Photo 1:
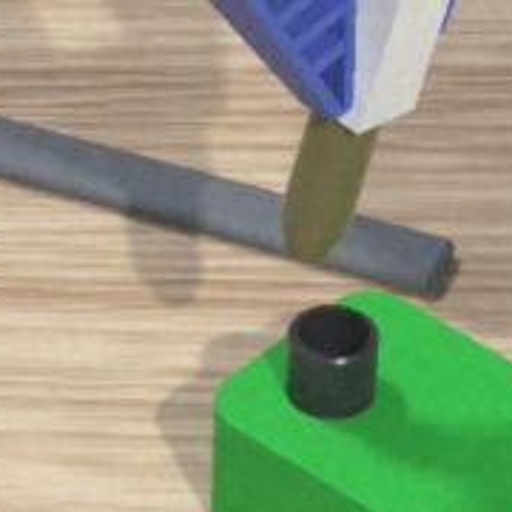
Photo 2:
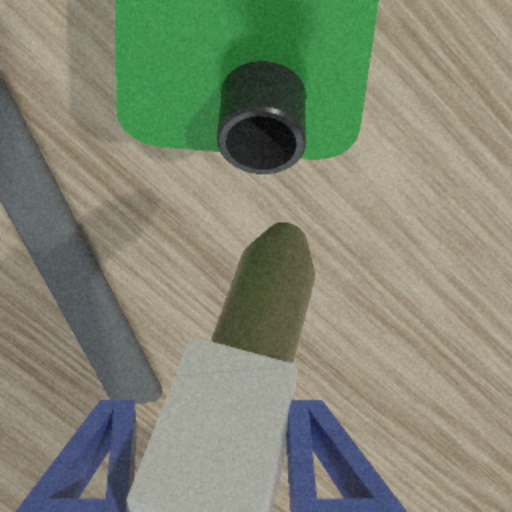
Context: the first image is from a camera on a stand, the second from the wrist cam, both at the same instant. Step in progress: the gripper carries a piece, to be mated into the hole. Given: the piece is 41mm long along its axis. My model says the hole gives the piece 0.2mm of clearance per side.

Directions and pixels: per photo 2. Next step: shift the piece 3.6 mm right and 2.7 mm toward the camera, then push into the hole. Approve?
No. That move goes the wrong way. Tilt the piece's rear end 11° right and 7° away from the camera, pivoting on its tip. Move the piece 3.6 mm left and 2.7 mm toward the camera. Then push it straight in.
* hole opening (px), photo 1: (333, 331)
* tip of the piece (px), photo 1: (303, 252)
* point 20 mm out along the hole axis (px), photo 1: (341, 204)
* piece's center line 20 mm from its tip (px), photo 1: (346, 117)
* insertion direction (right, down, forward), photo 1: [-0.05, 0.67, 0.74]
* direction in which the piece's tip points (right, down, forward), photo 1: [-0.27, 0.71, 0.65]
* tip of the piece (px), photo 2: (286, 239)
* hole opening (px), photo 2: (261, 143)
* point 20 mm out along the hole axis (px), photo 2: (254, 267)
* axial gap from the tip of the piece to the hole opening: 13.3 mm
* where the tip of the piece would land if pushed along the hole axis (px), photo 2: (288, 160)
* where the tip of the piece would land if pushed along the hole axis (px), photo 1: (299, 336)
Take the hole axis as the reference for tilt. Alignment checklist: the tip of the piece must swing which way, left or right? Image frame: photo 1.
right
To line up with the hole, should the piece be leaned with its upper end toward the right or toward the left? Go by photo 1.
Its upper end should be leaned toward the left.
